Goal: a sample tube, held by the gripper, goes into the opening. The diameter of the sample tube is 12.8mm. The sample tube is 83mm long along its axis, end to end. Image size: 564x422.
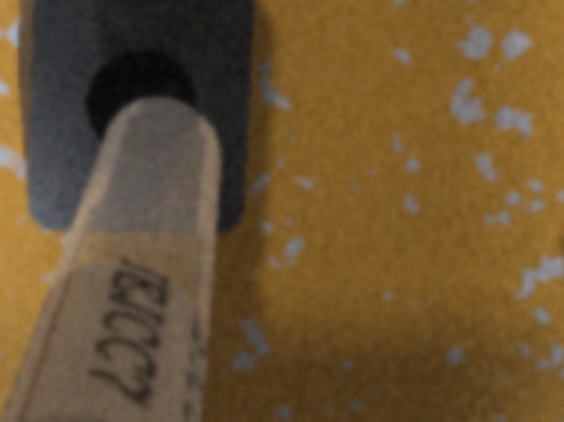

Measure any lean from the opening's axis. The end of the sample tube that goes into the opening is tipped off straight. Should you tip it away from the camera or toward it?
toward
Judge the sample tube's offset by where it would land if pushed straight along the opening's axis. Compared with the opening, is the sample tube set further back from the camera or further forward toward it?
Further back
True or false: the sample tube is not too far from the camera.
False
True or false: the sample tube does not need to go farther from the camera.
True
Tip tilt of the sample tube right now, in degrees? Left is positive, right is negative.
-11°
